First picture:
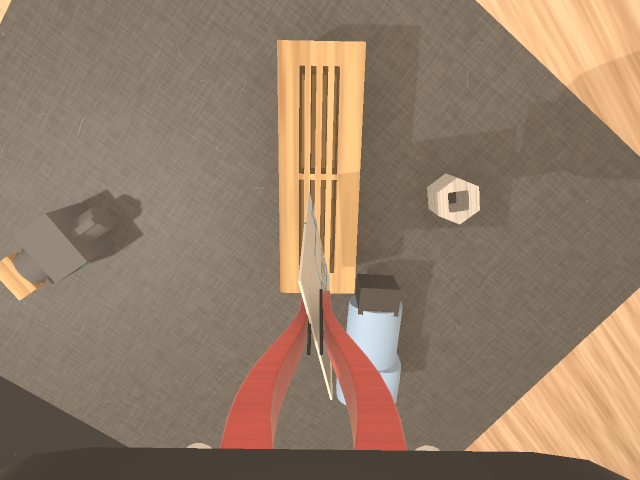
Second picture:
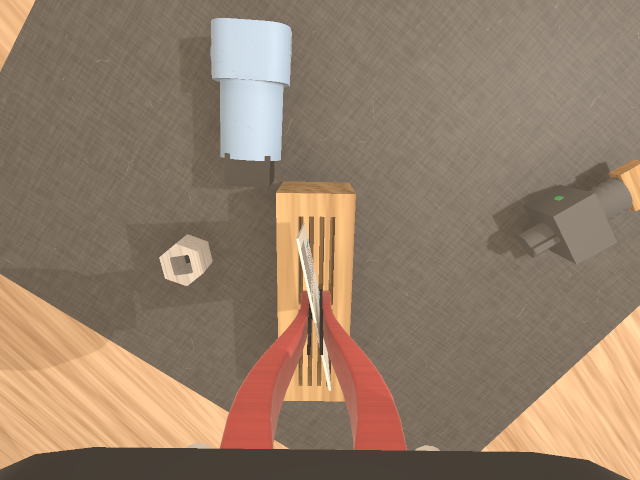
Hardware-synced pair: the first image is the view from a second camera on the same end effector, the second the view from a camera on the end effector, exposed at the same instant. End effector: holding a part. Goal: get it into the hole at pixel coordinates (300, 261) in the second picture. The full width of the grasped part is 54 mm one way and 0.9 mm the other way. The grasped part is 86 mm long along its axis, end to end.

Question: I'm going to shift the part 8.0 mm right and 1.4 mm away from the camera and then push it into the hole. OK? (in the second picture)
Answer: Not yet. That move goes the wrong way. Swing the part's rear end 10 degrees away from the camera, pivoting on its leading end. Twist it 13 degrees clockwise, as seen from its rear end. Move the part 8.0 mm left and 1.4 mm away from the camera. Then guide it straight in.
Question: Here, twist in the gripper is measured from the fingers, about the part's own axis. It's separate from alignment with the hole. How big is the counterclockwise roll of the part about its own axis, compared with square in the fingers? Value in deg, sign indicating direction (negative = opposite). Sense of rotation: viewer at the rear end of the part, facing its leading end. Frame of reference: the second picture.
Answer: 13
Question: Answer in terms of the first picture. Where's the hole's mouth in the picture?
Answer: (332, 228)
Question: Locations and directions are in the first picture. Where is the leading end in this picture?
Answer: (319, 236)
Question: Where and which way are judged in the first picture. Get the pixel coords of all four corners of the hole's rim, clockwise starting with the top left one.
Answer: (331, 180), (336, 180), (334, 272), (329, 272)
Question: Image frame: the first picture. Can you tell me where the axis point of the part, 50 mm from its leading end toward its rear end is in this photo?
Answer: (318, 287)
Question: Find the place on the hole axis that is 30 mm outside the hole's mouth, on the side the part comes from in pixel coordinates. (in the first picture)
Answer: (335, 242)
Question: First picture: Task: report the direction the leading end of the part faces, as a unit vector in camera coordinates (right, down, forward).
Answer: [0.01, -0.45, 0.89]
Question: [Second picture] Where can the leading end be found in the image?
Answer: (314, 270)
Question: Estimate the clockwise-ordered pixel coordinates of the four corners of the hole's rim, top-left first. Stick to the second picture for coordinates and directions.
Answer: (298, 216), (303, 216), (303, 304), (298, 304)
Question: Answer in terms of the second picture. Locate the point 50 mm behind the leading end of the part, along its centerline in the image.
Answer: (314, 291)
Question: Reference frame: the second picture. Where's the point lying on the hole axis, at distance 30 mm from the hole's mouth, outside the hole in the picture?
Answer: (298, 281)
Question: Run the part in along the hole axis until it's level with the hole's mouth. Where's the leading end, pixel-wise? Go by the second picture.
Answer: (314, 260)
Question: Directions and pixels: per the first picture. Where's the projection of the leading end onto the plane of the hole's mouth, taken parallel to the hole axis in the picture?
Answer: (319, 229)
